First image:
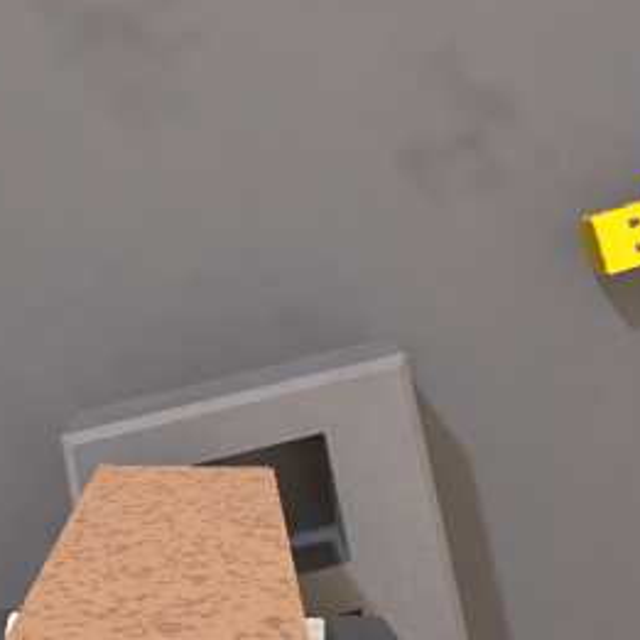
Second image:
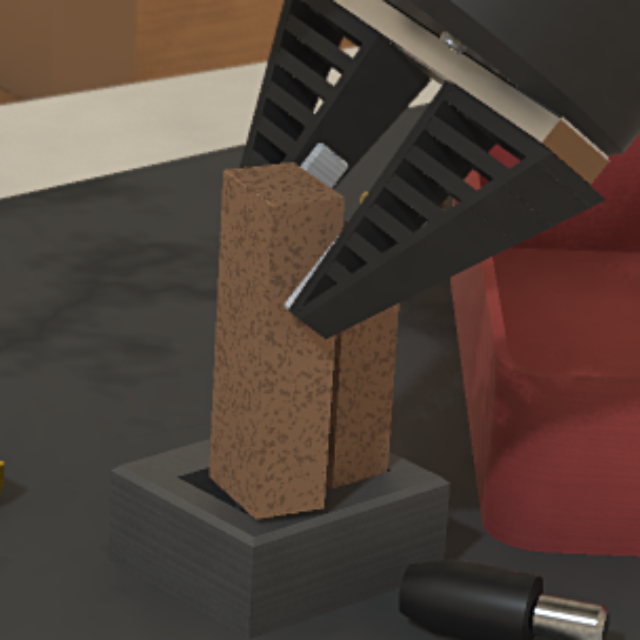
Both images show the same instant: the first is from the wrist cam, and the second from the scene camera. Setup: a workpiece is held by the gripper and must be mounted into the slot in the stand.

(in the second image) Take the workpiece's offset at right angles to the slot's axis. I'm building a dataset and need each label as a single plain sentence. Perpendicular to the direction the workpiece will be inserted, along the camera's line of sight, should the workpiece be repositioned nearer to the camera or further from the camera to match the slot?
It should be repositioned further from the camera.
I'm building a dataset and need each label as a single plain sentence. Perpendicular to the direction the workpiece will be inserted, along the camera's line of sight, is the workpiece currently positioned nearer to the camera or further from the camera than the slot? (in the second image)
It is positioned nearer to the camera.
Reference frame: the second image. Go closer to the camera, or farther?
Farther.
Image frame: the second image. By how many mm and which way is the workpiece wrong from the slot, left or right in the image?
4 mm right
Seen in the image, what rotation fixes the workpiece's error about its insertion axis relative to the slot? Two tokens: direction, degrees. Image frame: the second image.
anticlockwise 15
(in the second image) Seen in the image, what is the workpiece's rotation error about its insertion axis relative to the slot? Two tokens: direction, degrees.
clockwise 15
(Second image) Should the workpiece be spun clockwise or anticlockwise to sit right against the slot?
anticlockwise
